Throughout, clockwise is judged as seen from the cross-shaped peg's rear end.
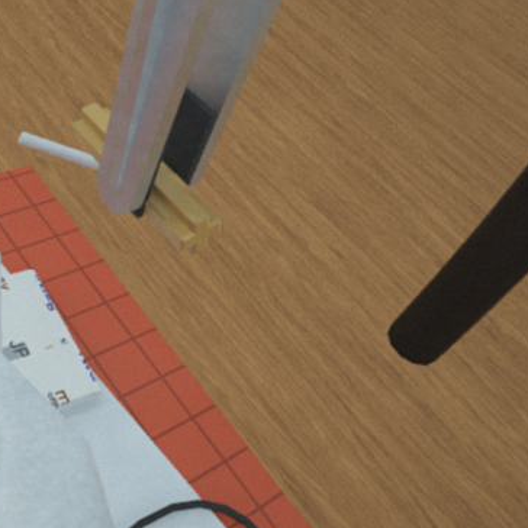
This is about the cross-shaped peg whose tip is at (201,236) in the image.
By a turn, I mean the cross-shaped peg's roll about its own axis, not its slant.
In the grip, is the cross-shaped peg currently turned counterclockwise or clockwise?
Clockwise
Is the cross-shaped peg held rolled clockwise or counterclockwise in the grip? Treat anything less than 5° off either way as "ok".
Clockwise
